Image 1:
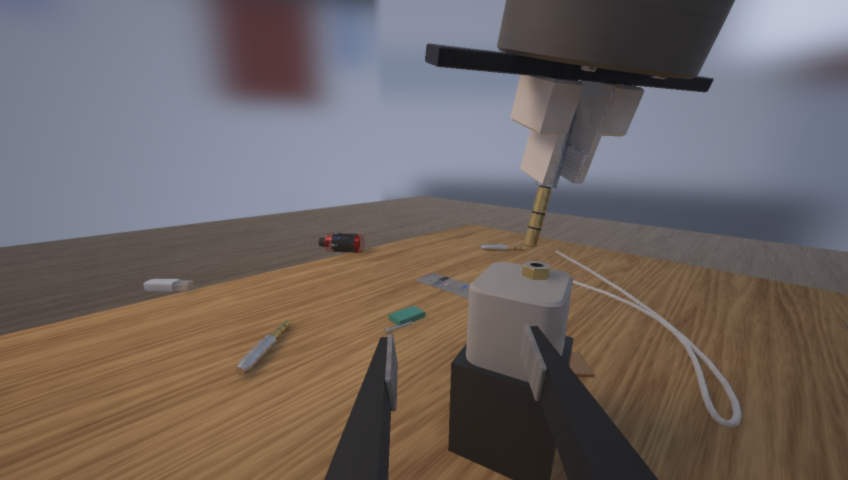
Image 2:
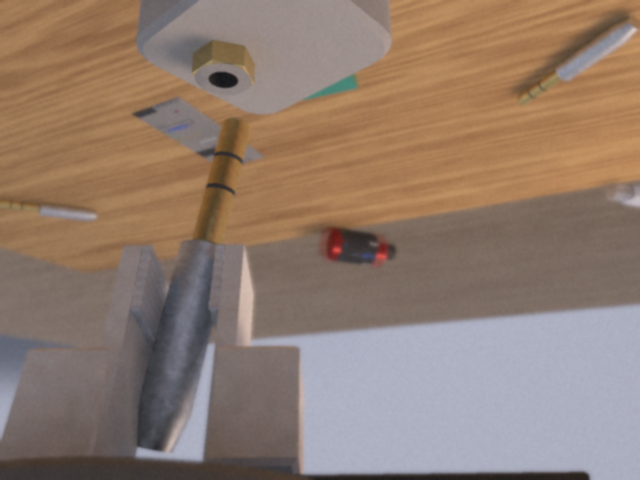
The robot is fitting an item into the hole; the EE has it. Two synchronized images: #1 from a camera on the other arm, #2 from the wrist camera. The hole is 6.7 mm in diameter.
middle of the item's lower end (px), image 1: (529, 246)
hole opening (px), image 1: (536, 265)
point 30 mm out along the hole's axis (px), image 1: (542, 205)
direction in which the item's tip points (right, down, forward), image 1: [-0.19, 0.96, 0.21]
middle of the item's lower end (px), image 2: (237, 122)
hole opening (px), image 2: (223, 79)
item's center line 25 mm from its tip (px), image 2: (211, 226)
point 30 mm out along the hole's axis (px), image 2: (217, 204)
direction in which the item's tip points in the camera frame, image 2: [0.18, -0.93, 0.31]
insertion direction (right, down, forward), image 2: [-0.01, -0.95, 0.32]
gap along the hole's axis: 9.3 mm
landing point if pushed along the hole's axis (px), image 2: (239, 86)
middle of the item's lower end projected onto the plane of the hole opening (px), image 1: (528, 264)
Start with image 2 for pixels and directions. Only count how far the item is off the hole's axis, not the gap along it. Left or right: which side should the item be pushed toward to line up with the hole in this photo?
left
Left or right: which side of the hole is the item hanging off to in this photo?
right
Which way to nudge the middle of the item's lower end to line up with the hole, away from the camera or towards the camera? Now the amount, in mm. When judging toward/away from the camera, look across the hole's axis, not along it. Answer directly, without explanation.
2.0 mm towards
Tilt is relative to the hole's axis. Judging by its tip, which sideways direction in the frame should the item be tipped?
Left
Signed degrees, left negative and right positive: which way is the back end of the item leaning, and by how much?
-11°
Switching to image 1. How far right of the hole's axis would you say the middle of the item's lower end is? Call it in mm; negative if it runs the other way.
-4.1
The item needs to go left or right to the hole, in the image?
Right
